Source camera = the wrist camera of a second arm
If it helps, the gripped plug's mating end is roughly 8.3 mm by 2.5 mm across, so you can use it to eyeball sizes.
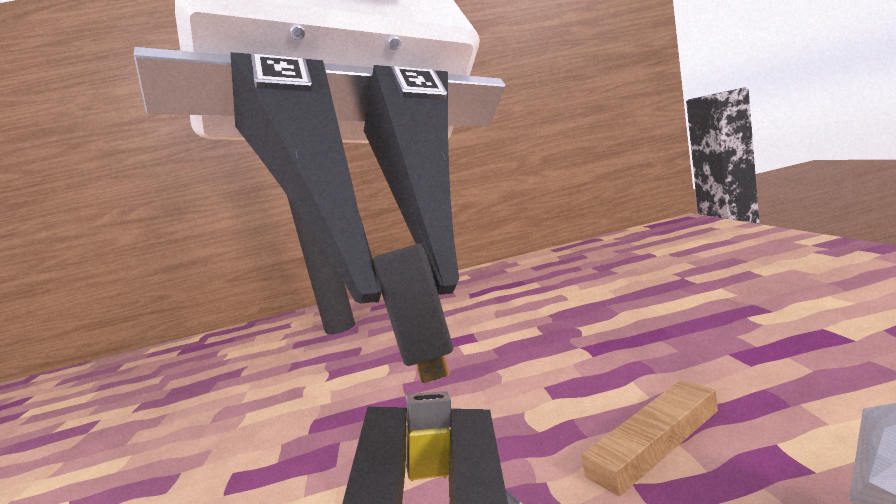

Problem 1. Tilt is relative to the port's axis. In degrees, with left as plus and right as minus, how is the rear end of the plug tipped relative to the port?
+16°
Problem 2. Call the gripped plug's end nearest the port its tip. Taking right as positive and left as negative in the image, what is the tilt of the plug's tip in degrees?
16°
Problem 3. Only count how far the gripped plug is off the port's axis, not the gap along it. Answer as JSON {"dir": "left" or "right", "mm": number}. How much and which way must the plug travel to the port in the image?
{"dir": "left", "mm": 1.8}
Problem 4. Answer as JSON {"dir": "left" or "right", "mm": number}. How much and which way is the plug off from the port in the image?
{"dir": "right", "mm": 1.8}
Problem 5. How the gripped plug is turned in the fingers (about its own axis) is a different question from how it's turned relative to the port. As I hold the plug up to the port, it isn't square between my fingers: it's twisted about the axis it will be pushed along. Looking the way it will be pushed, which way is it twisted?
Clockwise
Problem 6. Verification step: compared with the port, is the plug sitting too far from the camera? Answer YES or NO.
NO
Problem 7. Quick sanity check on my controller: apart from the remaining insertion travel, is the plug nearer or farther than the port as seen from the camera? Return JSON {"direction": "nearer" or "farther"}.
{"direction": "nearer"}
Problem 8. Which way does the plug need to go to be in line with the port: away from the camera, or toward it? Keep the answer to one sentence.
It needs to go away from the camera.
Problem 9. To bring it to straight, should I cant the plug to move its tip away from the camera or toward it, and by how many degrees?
Tip toward the camera, 3°
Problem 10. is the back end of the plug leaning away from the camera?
no
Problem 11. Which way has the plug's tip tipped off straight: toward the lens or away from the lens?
Away from the lens, by 3°.
